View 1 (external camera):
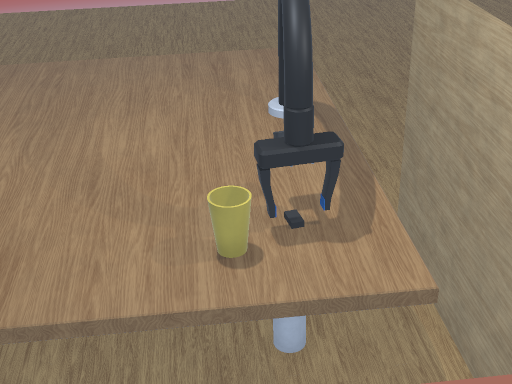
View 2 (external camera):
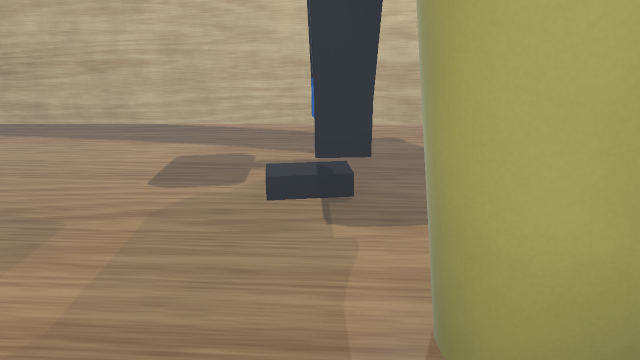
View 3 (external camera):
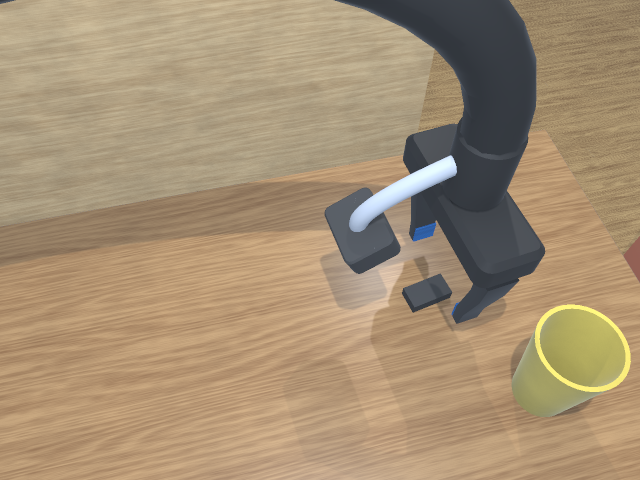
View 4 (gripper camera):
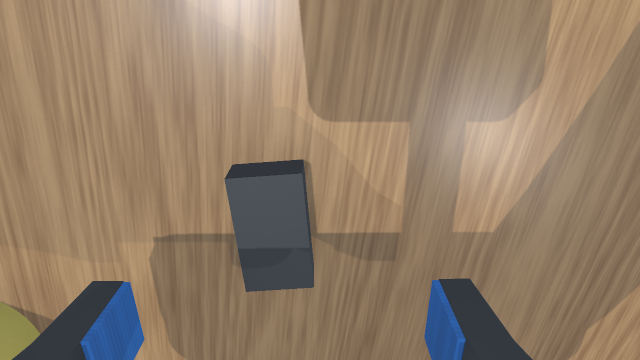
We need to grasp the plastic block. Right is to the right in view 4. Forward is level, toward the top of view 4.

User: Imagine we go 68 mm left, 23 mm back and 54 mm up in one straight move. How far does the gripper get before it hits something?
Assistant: About 46 mm
